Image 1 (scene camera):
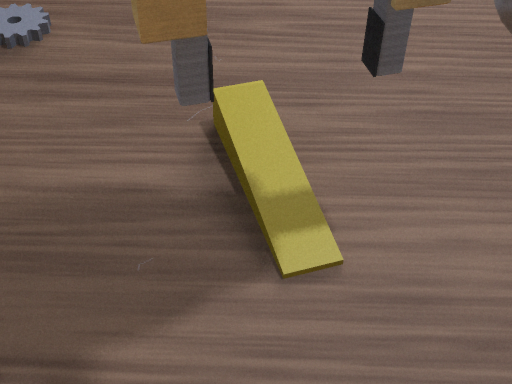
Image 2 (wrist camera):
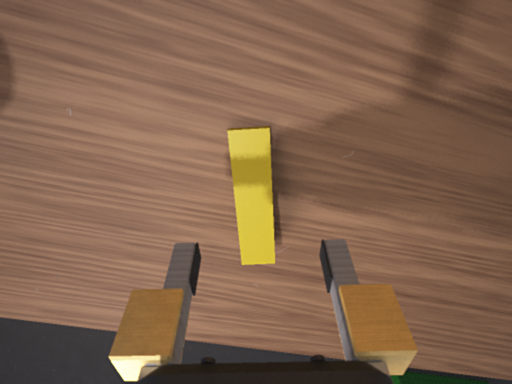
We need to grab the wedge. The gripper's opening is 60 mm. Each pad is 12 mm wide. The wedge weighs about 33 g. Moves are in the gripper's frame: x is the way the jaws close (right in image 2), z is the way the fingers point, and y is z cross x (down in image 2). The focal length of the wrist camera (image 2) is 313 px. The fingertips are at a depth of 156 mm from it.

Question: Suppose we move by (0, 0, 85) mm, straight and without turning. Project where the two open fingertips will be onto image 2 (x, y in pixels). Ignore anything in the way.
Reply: (215, 158) and (300, 156)

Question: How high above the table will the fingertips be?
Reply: -6 mm

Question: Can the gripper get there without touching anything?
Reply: No.
